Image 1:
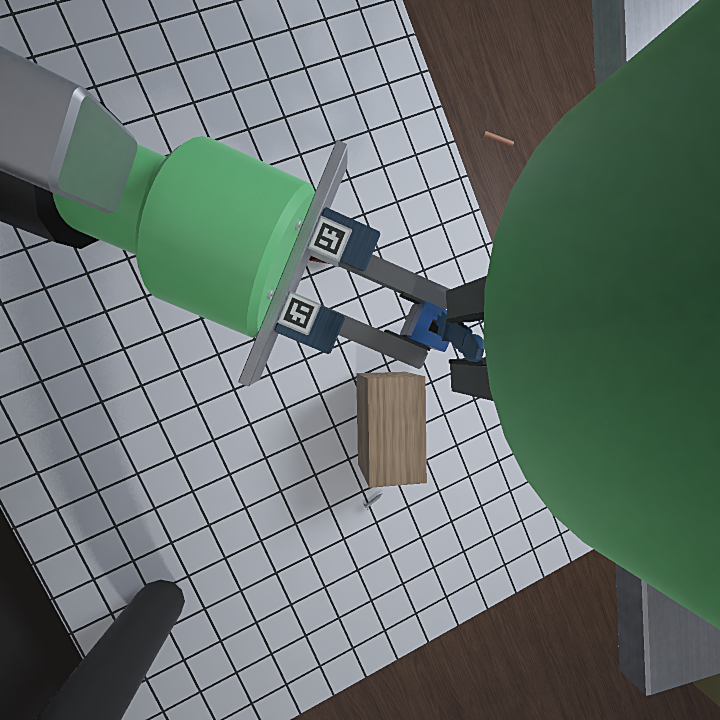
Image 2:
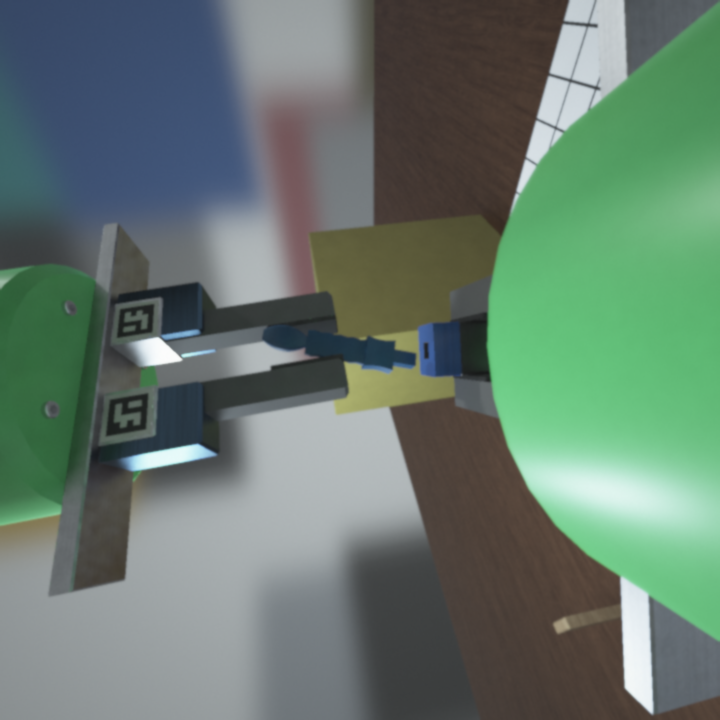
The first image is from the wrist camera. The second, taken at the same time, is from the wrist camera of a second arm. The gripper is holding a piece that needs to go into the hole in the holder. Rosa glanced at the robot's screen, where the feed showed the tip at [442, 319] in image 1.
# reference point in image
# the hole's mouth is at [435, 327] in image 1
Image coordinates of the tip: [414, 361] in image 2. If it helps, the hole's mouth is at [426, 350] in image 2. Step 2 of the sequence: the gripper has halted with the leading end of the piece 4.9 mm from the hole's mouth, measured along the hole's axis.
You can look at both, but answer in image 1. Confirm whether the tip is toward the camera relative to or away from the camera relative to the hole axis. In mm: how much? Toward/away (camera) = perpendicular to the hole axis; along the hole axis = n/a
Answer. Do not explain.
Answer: Away, 1.2 mm
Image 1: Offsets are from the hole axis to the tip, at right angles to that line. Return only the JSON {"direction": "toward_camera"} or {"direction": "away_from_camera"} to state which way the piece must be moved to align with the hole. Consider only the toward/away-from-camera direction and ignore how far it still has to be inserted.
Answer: {"direction": "toward_camera"}
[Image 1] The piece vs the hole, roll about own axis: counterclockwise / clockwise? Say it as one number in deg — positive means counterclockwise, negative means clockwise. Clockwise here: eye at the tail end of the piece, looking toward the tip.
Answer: 16
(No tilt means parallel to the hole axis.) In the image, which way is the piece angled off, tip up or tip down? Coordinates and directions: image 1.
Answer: Tip up
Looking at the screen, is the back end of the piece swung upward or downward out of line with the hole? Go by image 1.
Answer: downward
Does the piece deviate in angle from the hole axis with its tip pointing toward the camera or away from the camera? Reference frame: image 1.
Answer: Away
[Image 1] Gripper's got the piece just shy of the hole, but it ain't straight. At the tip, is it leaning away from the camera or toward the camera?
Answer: Away
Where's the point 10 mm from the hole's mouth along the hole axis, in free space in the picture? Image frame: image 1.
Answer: [443, 327]
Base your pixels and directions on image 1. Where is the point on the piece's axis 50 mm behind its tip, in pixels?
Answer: [474, 349]
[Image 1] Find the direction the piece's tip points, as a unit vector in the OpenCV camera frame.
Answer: [0.00, -0.31, 0.95]
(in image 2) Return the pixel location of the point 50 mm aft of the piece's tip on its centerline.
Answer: [279, 337]
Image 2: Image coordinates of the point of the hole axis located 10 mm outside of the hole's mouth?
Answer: [399, 351]
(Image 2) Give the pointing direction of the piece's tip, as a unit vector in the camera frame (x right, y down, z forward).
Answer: [0.98, 0.17, 0.14]
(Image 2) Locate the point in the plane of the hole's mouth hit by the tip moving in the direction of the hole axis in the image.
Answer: [426, 360]
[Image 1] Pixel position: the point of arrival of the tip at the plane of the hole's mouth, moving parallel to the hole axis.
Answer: [438, 319]
